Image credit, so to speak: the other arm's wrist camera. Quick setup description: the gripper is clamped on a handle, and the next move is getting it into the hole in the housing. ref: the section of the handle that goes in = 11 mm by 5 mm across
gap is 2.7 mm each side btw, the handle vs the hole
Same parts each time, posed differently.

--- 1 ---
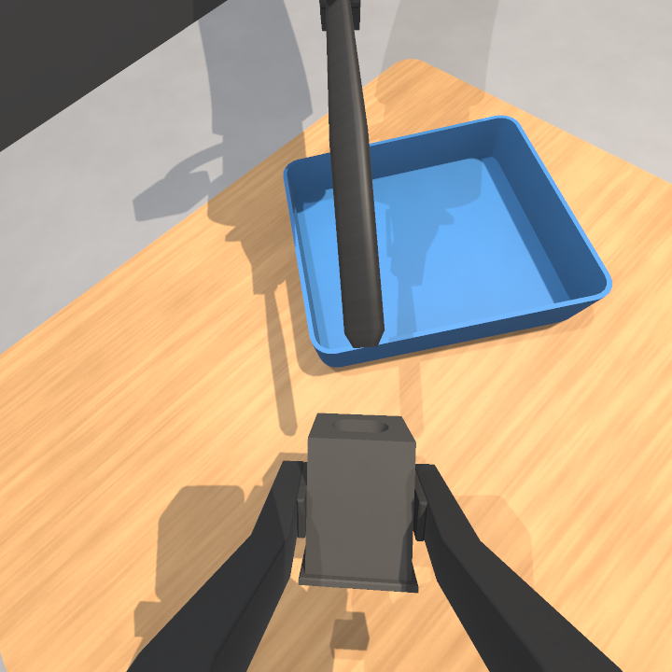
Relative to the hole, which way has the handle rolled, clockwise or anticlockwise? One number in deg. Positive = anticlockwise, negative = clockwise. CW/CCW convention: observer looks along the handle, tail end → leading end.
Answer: -28
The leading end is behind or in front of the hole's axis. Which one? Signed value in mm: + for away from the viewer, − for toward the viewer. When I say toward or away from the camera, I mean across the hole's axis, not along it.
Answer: -9
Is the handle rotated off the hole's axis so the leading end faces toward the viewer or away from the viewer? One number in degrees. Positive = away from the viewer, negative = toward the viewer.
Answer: -4
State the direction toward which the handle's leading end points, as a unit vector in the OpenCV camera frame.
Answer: [0.08, 1.00, -0.03]

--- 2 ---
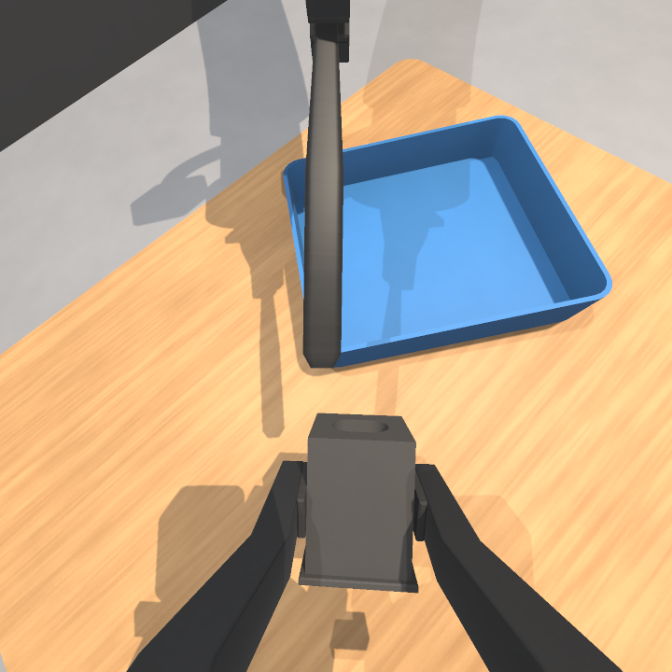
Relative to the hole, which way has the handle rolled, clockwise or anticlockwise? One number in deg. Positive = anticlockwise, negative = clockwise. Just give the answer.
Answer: 10
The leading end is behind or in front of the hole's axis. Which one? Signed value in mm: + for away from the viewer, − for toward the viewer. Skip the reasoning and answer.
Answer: 0
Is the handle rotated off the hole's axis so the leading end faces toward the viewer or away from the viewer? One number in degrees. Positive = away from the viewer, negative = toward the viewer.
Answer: -2
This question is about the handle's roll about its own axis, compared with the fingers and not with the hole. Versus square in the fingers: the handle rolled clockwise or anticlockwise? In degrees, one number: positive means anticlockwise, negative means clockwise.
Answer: 8
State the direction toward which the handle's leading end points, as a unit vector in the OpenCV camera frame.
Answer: [-0.01, 1.00, 0.01]

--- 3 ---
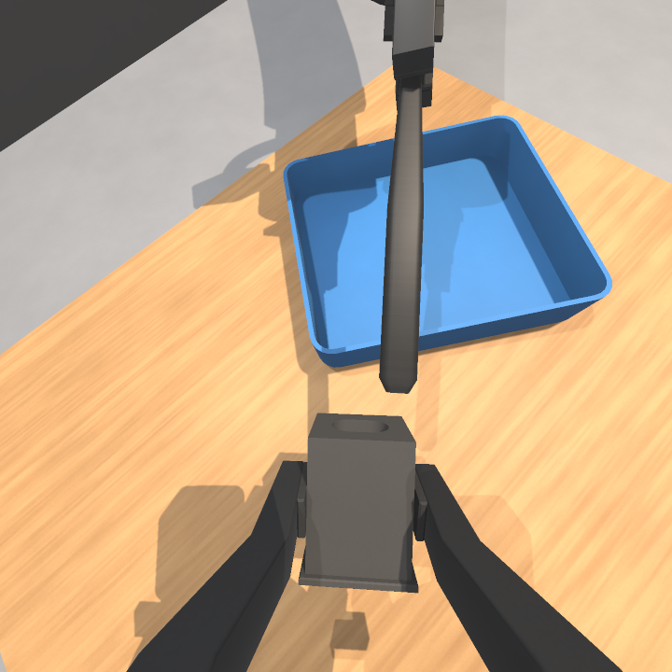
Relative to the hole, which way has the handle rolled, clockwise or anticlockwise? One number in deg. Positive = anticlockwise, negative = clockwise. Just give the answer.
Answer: 0
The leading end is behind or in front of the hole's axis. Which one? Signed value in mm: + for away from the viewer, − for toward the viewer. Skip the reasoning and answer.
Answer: 2
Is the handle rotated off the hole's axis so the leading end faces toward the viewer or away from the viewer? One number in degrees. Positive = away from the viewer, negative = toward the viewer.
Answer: -6
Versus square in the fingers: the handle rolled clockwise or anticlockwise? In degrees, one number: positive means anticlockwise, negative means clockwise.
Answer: 14
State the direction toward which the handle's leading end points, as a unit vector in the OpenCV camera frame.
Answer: [-0.06, 1.00, -0.07]

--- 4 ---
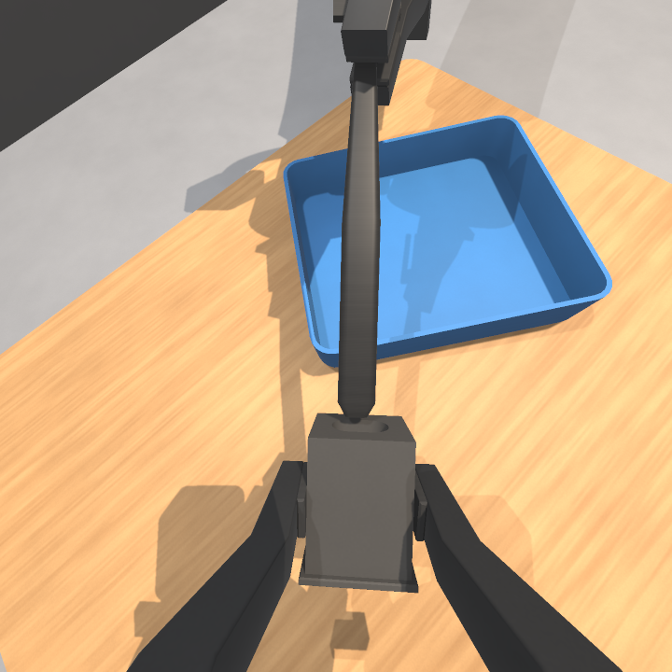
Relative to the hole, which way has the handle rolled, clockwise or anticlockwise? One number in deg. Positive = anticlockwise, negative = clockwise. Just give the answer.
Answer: 0
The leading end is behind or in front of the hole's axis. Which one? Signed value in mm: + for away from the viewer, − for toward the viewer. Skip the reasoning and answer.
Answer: 1
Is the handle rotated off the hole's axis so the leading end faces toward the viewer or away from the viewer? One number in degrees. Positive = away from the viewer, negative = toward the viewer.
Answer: 0
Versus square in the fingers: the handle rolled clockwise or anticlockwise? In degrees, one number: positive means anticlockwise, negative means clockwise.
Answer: 9
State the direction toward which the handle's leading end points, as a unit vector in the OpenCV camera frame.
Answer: [-0.02, 1.00, 0.04]

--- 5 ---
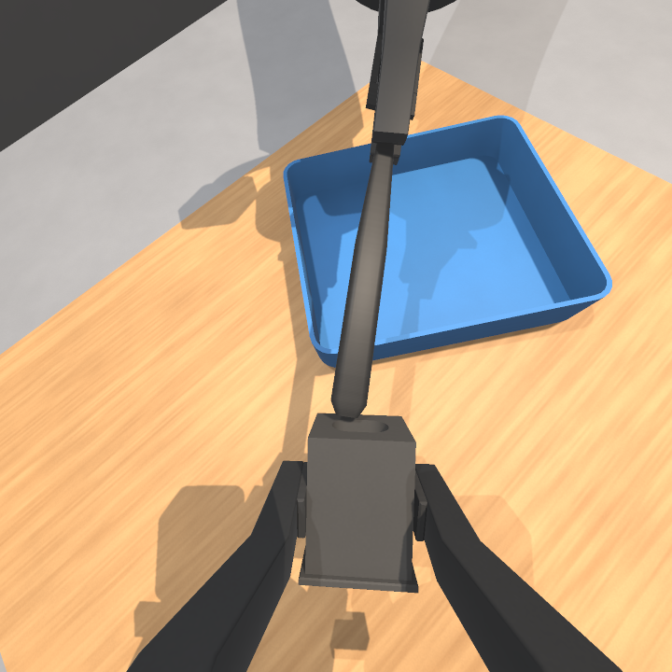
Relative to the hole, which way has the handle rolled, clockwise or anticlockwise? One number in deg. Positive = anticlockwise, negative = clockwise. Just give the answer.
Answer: 9
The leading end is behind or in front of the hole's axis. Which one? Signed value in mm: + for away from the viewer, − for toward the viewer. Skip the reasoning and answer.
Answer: 2
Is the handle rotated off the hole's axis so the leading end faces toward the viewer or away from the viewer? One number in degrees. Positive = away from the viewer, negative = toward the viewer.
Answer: -14
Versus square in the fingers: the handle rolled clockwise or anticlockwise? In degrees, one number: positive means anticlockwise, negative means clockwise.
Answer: 7
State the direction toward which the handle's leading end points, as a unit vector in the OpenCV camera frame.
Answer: [-0.15, 0.97, -0.20]
